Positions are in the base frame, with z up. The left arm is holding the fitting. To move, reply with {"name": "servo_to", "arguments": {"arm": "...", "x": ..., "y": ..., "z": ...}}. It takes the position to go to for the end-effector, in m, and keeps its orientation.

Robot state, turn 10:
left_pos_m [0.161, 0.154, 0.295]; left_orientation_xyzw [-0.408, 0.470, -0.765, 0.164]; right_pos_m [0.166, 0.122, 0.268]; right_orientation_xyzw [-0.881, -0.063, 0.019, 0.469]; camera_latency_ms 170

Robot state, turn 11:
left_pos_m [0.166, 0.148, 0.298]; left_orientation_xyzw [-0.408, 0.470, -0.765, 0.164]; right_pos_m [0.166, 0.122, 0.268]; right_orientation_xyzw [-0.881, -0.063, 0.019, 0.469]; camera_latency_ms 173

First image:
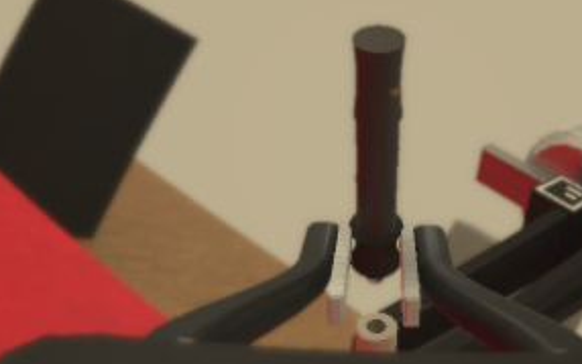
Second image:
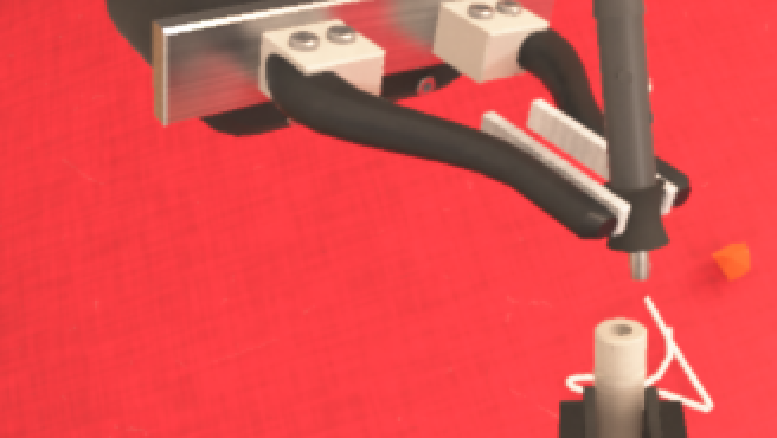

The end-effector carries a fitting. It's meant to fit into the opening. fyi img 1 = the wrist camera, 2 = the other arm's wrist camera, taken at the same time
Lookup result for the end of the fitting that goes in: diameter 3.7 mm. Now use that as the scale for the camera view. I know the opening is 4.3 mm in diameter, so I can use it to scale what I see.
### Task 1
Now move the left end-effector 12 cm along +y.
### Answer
{"name": "servo_to", "arguments": {"arm": "left", "x": 0.166, "y": 0.268, "z": 0.298}}
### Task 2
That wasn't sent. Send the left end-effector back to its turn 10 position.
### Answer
{"name": "servo_to", "arguments": {"arm": "left", "x": 0.161, "y": 0.154, "z": 0.295}}
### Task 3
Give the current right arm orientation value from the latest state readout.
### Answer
[-0.881, -0.063, 0.019, 0.469]
